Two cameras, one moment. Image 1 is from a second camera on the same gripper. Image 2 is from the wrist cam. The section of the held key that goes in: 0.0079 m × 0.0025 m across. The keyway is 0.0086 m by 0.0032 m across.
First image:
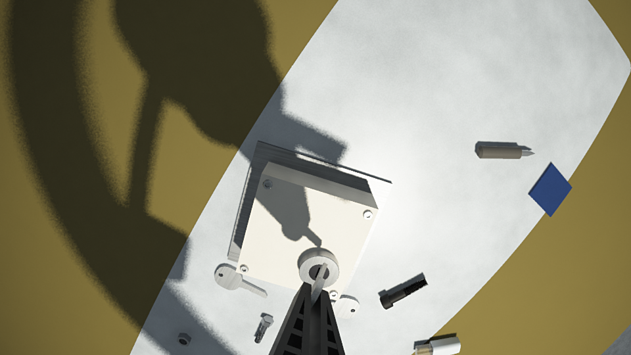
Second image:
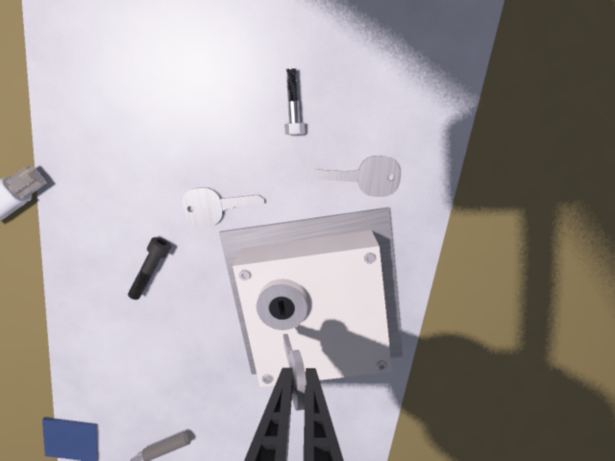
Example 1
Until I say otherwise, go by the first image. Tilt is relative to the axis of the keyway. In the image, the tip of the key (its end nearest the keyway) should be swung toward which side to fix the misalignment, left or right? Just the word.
left
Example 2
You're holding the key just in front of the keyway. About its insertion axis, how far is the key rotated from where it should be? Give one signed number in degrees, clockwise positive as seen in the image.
+10°
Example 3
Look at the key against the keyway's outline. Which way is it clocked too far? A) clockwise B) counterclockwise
A
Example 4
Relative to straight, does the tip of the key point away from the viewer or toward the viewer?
away
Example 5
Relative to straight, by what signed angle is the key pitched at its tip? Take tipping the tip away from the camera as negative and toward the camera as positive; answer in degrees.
-4°
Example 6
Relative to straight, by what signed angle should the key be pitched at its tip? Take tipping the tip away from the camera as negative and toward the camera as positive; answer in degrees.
+4°
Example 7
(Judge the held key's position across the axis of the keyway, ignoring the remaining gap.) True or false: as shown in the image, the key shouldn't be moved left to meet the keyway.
False
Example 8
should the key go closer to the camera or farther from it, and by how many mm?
farther from the camera, 11 mm
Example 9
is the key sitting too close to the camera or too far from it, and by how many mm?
too close to the camera, 11 mm
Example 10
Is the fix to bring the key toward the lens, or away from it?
Away from the lens, 11 mm.
